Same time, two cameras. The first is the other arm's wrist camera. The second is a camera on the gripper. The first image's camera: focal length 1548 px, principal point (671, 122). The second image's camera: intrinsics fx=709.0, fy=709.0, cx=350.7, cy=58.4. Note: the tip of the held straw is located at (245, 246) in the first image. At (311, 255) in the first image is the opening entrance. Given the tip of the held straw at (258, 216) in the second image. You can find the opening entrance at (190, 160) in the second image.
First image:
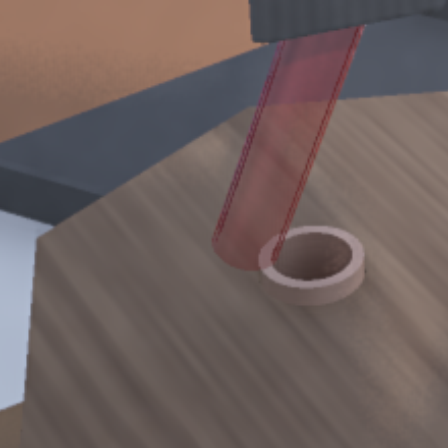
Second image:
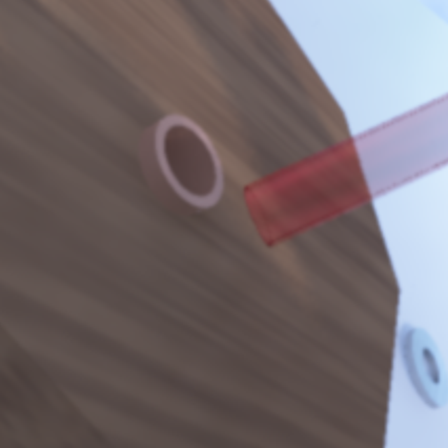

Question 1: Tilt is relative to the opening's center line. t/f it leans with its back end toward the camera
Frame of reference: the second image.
false
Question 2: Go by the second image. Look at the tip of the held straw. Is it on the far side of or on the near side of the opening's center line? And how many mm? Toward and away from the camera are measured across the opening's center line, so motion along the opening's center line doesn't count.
near side, 4.9 mm
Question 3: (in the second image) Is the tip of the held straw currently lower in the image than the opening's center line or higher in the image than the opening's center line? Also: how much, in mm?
lower, 10.2 mm
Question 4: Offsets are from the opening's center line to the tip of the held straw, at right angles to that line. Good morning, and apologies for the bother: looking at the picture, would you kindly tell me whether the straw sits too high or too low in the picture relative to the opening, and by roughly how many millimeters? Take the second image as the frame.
Too low, by 10.2 mm
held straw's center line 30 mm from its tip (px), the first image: (313, 56)
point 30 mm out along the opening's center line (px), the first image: (300, 55)
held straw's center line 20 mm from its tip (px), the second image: (406, 148)
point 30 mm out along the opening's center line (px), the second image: (382, 59)
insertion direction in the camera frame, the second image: [-0.84, 0.45, 0.30]
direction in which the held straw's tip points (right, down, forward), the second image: [-0.91, 0.42, -0.02]
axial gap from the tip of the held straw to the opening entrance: 8.3 mm
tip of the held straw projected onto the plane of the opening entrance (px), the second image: (205, 241)
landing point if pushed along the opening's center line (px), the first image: (250, 300)
